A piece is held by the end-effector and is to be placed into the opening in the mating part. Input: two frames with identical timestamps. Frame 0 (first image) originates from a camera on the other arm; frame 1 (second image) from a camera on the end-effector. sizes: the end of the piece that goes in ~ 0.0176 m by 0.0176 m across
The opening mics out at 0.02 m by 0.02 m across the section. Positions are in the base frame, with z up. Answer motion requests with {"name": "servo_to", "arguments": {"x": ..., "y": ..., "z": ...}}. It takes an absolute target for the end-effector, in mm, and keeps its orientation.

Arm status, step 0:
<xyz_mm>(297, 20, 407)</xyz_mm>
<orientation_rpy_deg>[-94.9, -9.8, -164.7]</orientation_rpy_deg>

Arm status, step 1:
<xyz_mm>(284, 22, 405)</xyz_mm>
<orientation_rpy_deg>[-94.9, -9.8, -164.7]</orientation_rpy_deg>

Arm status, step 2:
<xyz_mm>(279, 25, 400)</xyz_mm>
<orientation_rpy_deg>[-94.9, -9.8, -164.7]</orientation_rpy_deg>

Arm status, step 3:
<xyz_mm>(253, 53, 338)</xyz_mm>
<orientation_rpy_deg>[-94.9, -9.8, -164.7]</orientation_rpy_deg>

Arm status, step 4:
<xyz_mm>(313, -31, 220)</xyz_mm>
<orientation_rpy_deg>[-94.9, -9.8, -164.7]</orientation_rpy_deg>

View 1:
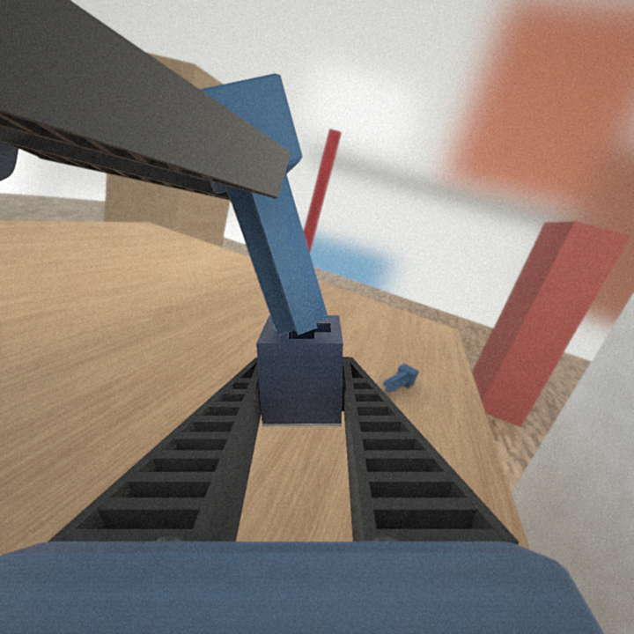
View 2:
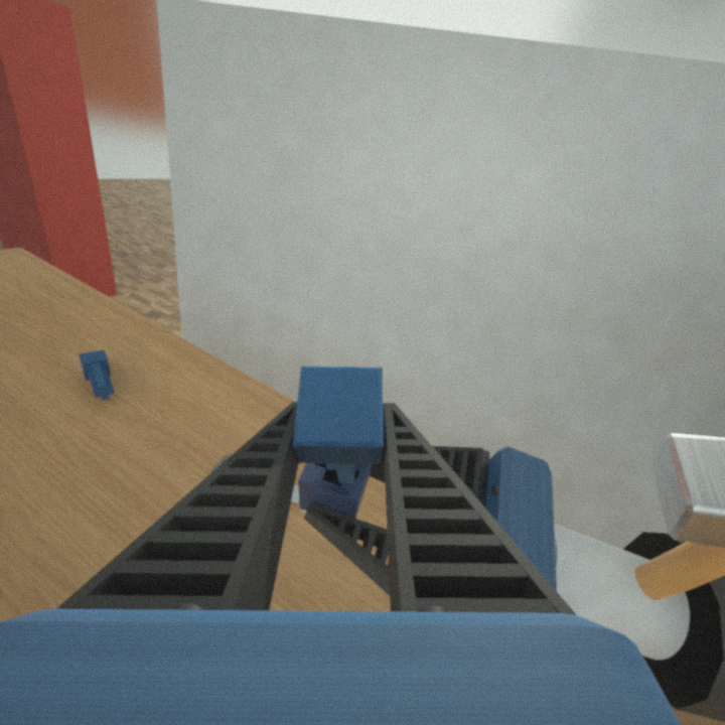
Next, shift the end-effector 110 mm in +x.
{"name": "servo_to", "arguments": {"x": 423, "y": -31, "z": 220}}
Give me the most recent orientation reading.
[-94.9, -9.8, -164.7]
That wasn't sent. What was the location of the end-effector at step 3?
(253, 53, 338)
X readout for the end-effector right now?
313
